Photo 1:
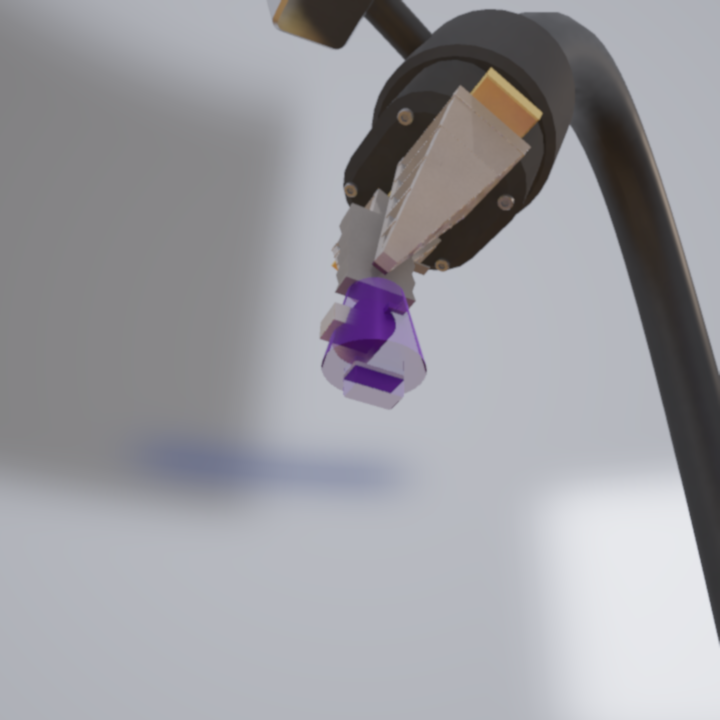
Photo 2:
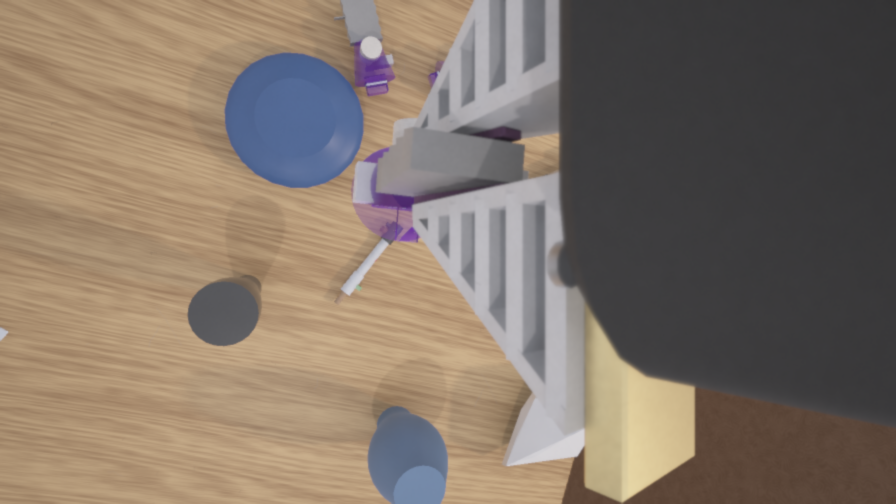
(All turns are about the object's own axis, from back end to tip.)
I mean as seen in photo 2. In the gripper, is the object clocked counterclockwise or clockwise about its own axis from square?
Clockwise
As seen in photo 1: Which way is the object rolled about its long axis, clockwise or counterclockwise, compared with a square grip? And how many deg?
5 degrees counterclockwise
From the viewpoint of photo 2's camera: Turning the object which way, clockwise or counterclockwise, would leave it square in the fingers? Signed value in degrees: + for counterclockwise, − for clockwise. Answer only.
5
